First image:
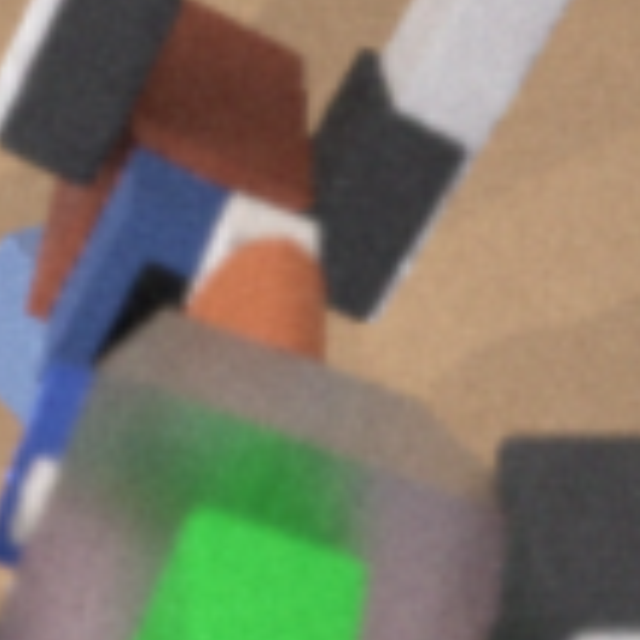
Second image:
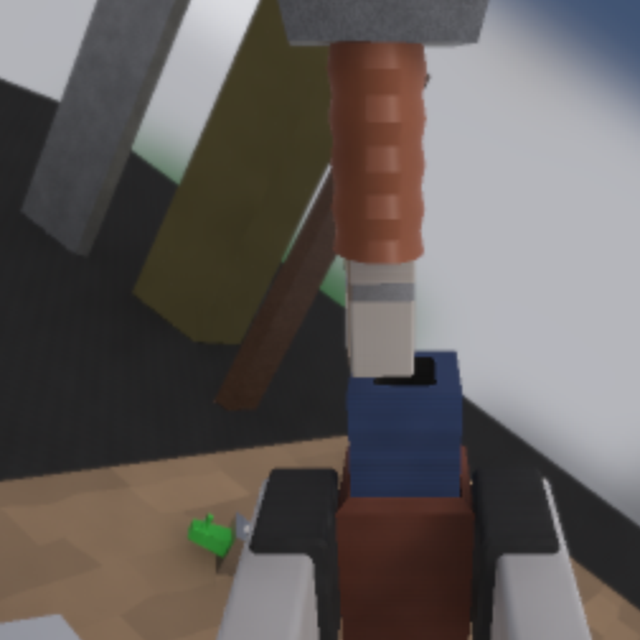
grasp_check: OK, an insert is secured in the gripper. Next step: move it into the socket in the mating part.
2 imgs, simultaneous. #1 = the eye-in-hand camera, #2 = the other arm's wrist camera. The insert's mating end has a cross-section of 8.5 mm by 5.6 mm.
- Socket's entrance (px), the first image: [158, 334]
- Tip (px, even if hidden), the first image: [250, 265]
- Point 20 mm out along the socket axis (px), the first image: [143, 486]
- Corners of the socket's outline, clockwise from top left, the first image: [146, 256], [233, 298], [170, 408], [85, 369]
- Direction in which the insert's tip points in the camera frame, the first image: [0.02, -0.55, 0.84]
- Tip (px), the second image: [379, 363]
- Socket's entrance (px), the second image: [405, 370]
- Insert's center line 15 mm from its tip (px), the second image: [377, 186]
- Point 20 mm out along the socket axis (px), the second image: [404, 157]
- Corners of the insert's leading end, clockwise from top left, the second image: [348, 351], [403, 349], [413, 375], [352, 377]
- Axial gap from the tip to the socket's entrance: 4 mm
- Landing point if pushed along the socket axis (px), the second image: [380, 399]
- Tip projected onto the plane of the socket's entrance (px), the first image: [251, 243]
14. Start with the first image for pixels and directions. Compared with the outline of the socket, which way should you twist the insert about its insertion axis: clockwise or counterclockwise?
Twist it clockwise.
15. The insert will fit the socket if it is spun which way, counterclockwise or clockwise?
clockwise
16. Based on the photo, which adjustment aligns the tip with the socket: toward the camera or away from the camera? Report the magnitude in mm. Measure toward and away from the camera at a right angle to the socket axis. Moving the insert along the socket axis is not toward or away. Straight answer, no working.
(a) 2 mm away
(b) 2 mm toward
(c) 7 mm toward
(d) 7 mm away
d
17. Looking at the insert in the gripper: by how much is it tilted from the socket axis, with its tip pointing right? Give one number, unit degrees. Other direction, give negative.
0.8
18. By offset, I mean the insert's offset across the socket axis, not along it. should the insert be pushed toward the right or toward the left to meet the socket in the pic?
toward the left
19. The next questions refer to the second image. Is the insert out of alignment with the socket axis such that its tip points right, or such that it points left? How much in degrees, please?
0.5° left
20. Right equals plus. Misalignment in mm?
-3 mm
